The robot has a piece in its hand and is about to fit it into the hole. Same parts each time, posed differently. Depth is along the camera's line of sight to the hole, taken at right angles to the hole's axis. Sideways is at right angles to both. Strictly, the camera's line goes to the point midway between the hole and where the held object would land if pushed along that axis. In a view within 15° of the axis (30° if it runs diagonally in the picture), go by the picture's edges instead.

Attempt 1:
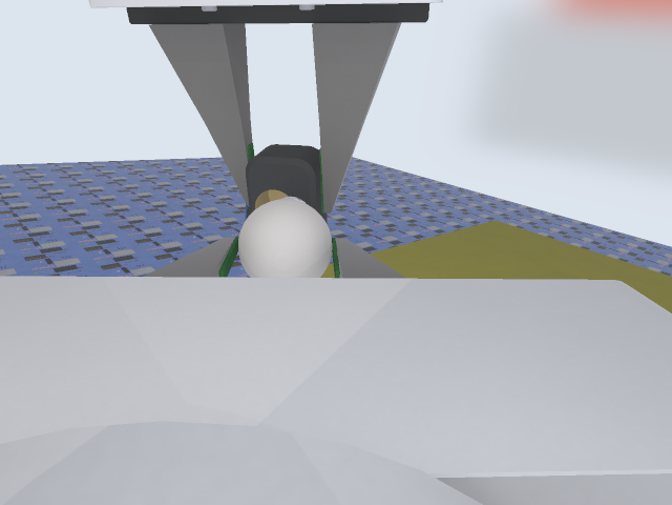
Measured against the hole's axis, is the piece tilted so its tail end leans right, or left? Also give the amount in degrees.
14.3 degrees right
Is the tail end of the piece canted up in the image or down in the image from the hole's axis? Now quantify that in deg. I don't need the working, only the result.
7.8 degrees up
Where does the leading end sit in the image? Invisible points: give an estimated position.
(290, 215)
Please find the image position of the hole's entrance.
(275, 210)
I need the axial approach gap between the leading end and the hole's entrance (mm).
5

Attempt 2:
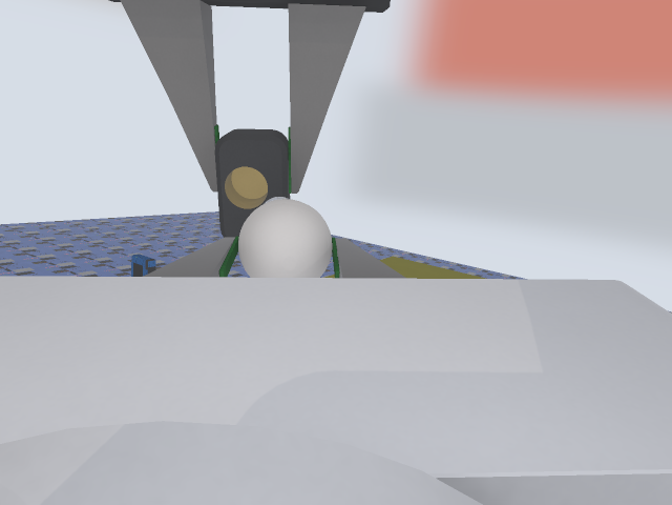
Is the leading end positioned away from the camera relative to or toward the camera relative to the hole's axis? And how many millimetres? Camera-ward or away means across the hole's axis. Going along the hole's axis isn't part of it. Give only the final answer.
2 mm away
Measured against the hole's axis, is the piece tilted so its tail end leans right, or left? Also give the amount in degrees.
6.7 degrees right
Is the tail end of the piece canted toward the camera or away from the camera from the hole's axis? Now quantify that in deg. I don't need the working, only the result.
3.3 degrees toward
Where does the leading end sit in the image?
(279, 215)
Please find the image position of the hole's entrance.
(246, 188)
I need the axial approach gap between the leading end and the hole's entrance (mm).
12

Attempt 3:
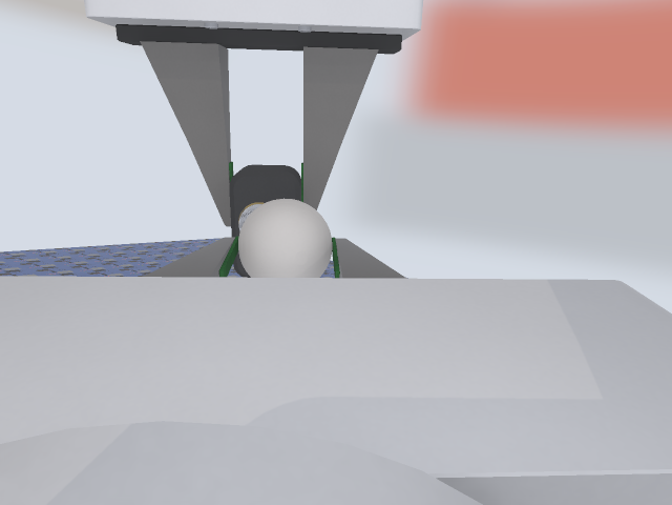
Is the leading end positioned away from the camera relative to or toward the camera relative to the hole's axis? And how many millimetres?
3 mm toward
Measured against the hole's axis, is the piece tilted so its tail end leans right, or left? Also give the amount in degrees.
18.2 degrees right
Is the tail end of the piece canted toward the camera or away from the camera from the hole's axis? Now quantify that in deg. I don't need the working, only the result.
11.4 degrees toward
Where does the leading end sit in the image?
(258, 223)
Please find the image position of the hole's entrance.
(259, 223)
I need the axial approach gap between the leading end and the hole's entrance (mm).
11

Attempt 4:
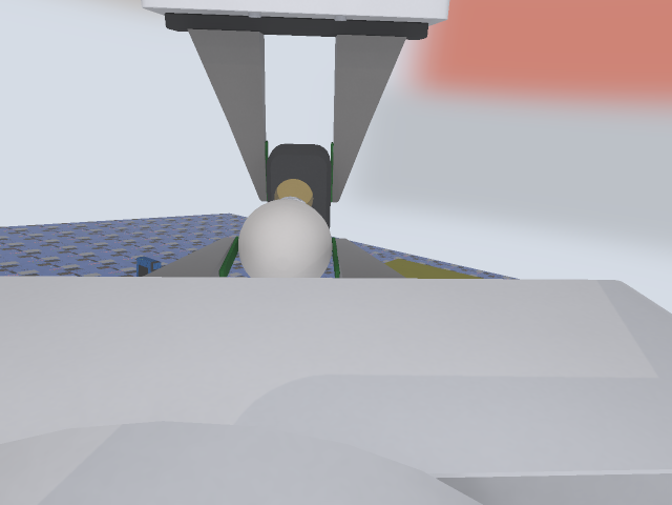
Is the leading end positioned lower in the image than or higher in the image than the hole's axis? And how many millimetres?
0 mm
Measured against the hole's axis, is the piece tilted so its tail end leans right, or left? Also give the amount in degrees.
0.0 degrees
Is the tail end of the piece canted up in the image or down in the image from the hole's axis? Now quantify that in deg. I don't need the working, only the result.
0.0 degrees
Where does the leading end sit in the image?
(290, 215)
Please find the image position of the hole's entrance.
(293, 198)
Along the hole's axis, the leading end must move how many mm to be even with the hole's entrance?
Can't tell exactly from nearly end-on: roughly 18 to 40 mm. A look from the side would settle it.

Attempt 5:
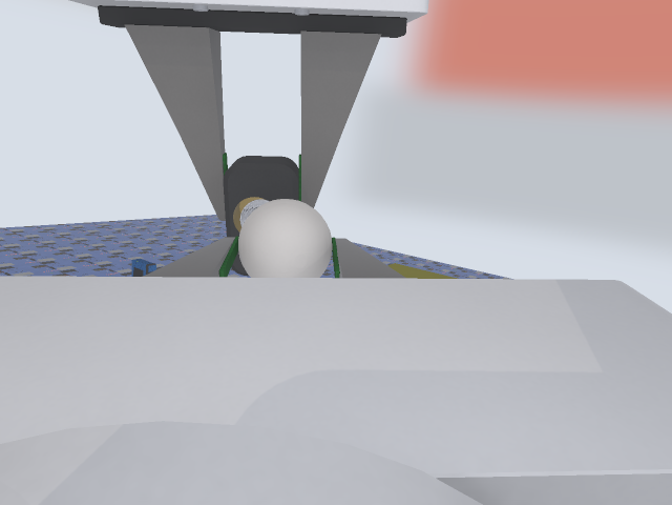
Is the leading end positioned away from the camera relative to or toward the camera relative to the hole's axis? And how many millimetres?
2 mm toward
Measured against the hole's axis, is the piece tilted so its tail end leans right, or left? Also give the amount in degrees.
18.0 degrees right
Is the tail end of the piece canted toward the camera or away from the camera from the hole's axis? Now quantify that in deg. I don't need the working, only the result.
9.6 degrees toward
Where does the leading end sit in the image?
(259, 218)
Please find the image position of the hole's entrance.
(255, 218)
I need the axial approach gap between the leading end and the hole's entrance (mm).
3

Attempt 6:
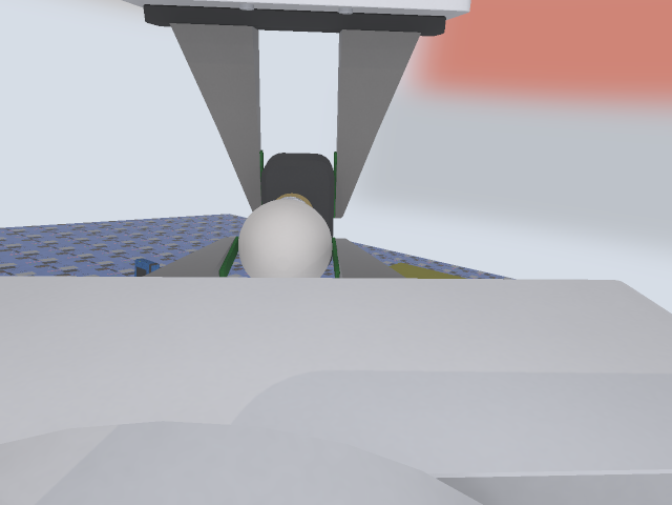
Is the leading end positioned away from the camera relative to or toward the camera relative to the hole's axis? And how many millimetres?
1 mm toward
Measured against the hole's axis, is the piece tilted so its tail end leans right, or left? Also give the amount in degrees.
0.0 degrees
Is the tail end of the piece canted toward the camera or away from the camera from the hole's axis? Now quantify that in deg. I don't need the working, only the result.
0.0 degrees
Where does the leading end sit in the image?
(290, 215)
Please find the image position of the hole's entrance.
(292, 214)
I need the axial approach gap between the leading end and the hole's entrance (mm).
3
